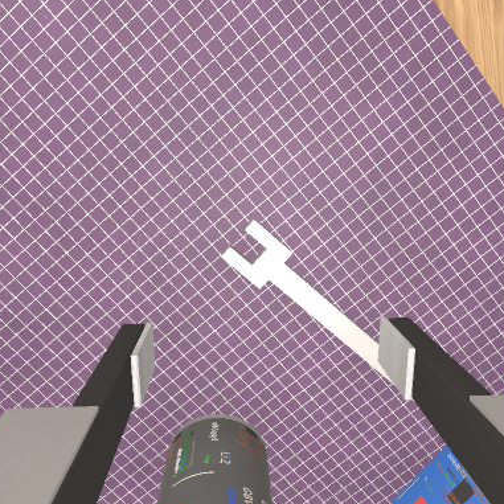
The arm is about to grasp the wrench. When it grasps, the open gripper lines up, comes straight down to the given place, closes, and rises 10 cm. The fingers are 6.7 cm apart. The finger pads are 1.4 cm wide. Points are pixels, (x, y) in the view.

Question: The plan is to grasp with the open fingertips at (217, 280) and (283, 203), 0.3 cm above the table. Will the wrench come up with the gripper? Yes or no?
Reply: Yes
